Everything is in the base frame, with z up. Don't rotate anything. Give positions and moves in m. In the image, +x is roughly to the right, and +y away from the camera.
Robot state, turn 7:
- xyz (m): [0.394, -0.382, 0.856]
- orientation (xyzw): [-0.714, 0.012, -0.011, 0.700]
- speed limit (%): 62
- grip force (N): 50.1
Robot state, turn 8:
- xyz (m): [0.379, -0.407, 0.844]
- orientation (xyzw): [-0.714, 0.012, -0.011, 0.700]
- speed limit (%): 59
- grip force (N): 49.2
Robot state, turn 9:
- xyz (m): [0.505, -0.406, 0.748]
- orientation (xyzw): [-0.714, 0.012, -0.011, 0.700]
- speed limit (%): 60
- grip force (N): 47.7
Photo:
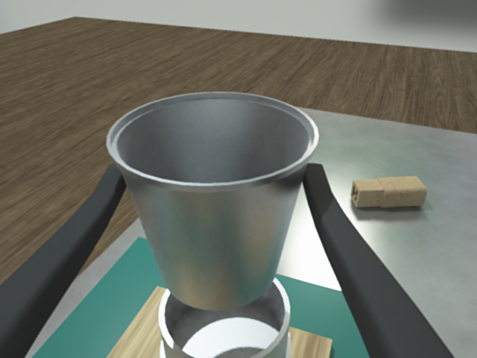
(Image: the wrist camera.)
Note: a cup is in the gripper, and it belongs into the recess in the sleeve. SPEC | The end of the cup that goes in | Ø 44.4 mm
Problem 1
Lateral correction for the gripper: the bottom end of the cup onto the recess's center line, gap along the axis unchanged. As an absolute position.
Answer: [0.507, -0.408, 0.748]
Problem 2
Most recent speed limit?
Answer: 60%
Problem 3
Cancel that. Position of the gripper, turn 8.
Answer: [0.379, -0.407, 0.844]
